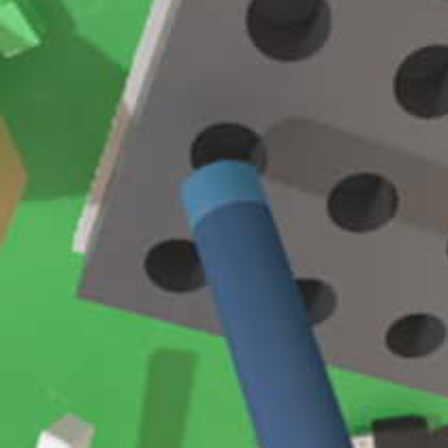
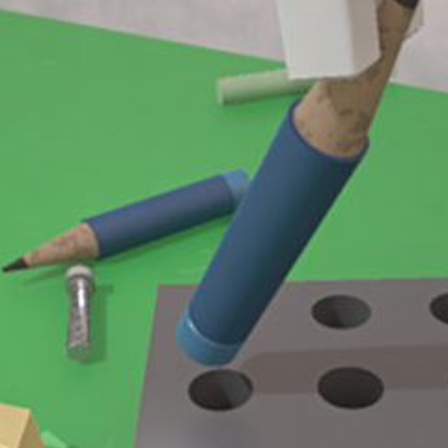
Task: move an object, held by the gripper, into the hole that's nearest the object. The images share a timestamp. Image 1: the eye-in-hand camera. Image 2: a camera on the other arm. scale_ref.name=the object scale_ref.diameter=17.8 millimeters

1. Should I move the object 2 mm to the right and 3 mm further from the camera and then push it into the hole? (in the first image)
Not yet. Tilt the object's tail end 16 degrees to the left and 23 degrees nearer to the camera, pivoting on its leading end. Then make that move, and push it straight in.
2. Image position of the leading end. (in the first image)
(218, 181)
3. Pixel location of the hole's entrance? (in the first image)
(228, 156)
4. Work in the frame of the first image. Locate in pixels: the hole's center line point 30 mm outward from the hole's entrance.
(228, 231)
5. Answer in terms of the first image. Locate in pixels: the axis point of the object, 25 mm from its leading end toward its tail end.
(250, 277)
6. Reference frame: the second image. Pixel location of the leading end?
(206, 341)
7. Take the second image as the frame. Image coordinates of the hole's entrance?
(220, 389)
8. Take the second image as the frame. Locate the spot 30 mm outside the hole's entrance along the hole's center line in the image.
(215, 300)
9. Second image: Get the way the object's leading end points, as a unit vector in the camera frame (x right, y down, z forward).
[-0.32, 0.48, 0.82]
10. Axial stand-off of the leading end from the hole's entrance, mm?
16 mm
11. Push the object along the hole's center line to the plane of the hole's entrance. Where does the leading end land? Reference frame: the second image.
(209, 385)
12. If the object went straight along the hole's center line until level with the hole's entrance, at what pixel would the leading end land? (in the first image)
(219, 145)
